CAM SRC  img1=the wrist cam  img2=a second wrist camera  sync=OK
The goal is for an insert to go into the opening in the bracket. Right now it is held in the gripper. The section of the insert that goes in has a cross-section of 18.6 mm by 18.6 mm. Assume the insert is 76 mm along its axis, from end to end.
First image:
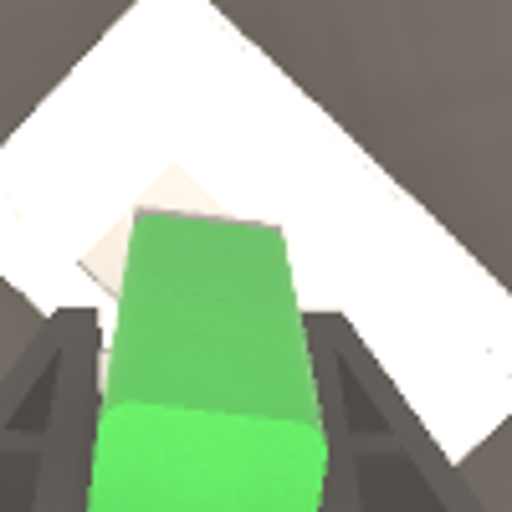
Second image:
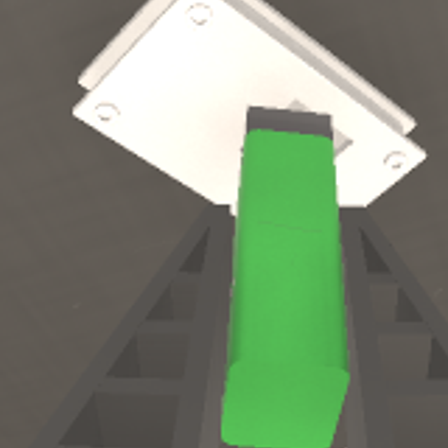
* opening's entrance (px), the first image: [177, 262]
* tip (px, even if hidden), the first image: [199, 283]
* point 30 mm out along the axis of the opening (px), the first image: [150, 318]
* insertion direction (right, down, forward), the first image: [0.12, -0.21, 0.97]
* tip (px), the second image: [284, 142]
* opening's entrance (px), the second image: [296, 146]
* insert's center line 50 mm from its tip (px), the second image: [283, 296]
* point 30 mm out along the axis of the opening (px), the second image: [310, 236]
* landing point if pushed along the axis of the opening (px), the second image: [283, 138]
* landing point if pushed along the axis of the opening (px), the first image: [200, 280]
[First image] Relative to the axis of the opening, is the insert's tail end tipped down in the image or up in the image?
down
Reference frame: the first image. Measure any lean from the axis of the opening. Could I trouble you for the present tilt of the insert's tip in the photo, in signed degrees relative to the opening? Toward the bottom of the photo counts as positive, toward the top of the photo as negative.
-3°
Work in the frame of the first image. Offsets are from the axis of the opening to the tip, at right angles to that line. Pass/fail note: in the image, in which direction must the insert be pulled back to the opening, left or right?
Left
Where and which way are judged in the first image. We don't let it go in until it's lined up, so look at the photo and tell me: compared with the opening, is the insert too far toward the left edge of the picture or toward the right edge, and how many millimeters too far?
Toward the right edge, 3.0 mm
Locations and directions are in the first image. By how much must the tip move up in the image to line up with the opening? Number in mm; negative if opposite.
2.4
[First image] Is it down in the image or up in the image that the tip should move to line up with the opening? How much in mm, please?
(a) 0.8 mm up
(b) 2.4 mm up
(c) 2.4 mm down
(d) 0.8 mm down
b
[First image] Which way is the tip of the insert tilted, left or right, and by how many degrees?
Left, 5 degrees
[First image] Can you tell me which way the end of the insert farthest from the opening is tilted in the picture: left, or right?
Right
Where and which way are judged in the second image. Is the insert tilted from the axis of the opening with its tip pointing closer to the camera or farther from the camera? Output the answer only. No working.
farther
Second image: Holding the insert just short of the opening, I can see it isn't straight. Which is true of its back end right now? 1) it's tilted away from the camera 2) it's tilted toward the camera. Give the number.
2
